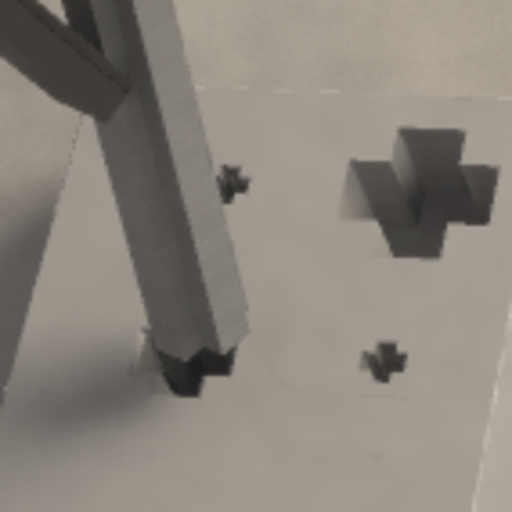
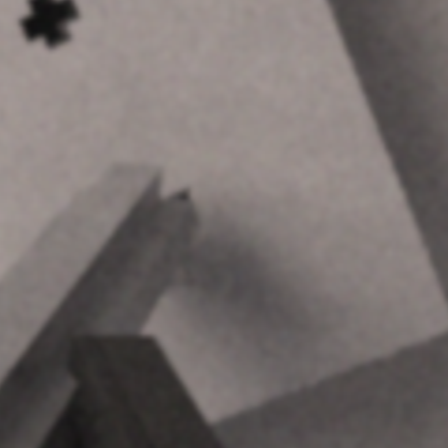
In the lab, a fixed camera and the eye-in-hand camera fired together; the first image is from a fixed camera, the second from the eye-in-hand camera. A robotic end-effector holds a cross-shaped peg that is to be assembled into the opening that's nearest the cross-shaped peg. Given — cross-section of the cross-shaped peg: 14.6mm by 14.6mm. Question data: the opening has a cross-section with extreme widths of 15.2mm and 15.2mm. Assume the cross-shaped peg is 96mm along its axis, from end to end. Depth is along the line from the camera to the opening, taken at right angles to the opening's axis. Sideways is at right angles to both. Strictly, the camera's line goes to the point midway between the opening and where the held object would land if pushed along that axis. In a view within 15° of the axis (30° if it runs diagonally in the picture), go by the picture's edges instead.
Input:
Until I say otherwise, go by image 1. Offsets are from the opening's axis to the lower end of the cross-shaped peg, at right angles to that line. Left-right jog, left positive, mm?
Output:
4.2 mm
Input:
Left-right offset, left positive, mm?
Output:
-4.2 mm
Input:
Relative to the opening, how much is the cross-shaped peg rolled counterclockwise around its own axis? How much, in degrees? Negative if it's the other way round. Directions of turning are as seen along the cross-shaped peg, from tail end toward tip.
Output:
-26
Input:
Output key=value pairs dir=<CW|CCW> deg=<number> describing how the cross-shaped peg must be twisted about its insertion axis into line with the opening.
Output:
dir=CCW deg=26
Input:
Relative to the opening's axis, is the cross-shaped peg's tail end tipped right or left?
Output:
Right
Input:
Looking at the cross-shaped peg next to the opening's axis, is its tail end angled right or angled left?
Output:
Right
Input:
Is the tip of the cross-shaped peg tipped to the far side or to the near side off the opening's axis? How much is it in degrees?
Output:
Near side, 17°
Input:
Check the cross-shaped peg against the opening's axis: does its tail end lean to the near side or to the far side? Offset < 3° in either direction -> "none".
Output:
Far side
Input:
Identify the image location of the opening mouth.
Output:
[184, 353]
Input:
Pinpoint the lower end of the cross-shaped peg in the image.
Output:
[202, 329]
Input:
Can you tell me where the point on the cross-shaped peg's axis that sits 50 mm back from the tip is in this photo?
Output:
[138, 82]
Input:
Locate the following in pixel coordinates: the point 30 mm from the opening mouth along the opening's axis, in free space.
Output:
[131, 261]
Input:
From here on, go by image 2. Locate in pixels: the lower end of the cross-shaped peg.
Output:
[133, 218]
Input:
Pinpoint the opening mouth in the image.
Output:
[145, 240]
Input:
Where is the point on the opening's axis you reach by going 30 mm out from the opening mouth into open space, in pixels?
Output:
[178, 283]
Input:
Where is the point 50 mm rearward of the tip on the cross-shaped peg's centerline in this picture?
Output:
[25, 367]
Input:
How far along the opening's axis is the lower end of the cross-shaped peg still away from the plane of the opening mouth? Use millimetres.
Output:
7.4 mm
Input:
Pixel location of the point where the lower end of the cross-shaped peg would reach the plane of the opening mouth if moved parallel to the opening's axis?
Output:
[127, 210]
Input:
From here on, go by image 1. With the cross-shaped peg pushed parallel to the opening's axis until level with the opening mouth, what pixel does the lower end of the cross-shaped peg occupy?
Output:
[214, 351]
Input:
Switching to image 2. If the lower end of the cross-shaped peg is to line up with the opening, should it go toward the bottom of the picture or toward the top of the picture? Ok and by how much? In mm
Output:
Down, 4.0 mm
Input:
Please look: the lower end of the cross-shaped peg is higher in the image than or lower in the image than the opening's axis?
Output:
Higher
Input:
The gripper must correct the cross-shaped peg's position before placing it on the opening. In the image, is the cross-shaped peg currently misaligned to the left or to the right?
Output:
To the left
